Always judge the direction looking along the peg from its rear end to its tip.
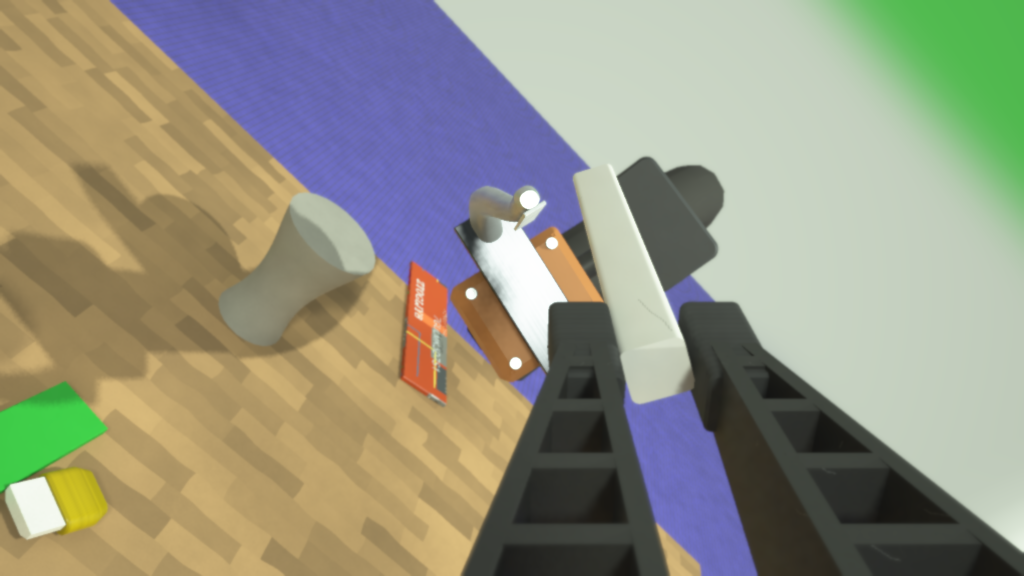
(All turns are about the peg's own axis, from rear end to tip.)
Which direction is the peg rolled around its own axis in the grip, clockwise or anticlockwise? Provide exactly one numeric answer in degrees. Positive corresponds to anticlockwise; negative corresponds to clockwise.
17.9
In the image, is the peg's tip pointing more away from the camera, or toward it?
away
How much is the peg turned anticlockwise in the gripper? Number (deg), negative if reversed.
17.9
